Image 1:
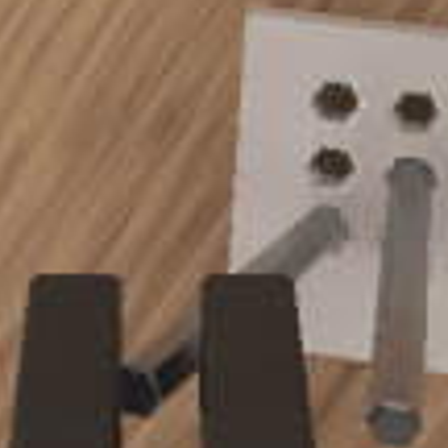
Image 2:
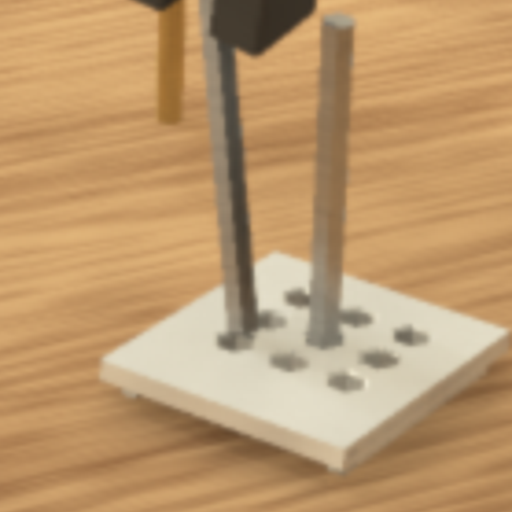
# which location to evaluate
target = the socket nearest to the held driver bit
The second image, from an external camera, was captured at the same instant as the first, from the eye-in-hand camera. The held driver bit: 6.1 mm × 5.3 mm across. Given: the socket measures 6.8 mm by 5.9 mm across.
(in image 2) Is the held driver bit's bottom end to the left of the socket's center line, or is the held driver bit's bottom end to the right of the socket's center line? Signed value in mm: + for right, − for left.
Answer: +1.4
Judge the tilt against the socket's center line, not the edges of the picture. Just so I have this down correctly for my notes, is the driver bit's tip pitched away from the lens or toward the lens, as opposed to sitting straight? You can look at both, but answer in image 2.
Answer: Toward
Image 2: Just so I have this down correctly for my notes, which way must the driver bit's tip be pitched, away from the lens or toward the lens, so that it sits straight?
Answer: Away
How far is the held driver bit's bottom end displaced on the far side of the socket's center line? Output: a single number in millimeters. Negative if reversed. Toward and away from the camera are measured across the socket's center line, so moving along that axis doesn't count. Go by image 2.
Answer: +1.7
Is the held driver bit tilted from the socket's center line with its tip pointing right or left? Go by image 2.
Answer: Right
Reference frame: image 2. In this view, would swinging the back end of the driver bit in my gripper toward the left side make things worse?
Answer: Yes
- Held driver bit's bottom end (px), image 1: [329, 223]
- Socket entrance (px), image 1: [326, 234]
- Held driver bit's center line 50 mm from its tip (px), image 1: [194, 342]
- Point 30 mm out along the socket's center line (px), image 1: [307, 348]
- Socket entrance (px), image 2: [235, 341]
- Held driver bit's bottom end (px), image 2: [243, 332]
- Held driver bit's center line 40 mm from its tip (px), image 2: [223, 99]
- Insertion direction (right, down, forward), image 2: [-0.01, 0.90, 0.44]
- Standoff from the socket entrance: 0.9 mm
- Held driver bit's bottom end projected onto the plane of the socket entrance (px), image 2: [243, 336]
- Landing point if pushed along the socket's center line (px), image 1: [329, 220]
